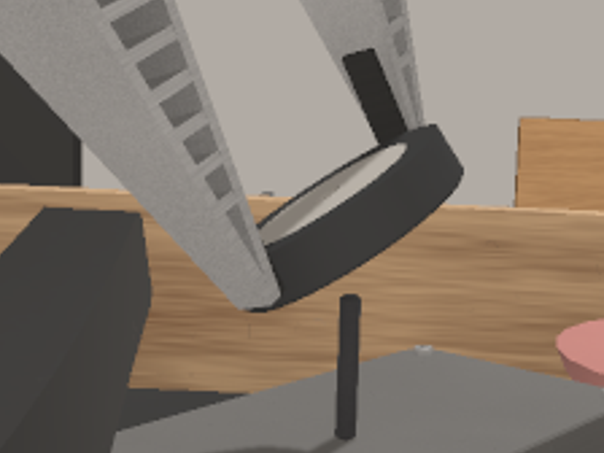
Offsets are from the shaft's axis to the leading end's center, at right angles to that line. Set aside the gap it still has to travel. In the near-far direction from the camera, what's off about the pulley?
It's too near the camera.
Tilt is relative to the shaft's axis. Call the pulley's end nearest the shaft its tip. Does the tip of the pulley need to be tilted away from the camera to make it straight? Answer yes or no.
no
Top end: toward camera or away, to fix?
away
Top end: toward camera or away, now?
toward
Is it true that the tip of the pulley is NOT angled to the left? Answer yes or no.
yes
